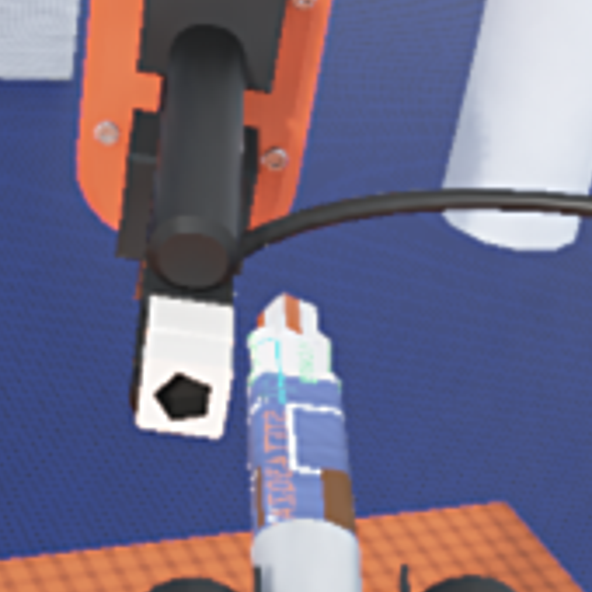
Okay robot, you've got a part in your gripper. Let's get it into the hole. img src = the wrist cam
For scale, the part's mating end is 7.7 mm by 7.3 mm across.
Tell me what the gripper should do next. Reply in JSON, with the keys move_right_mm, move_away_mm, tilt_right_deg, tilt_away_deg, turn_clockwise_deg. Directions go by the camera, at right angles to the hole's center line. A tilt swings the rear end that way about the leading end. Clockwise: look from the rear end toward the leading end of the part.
{"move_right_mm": -14.0, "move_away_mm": 20.3, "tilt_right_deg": -2, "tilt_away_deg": 1, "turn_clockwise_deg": 1}
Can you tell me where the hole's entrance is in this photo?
[183, 398]
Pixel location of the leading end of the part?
[287, 318]
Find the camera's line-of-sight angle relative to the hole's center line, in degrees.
34°
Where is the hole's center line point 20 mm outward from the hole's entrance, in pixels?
[178, 480]
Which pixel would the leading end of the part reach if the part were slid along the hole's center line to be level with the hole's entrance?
[287, 277]
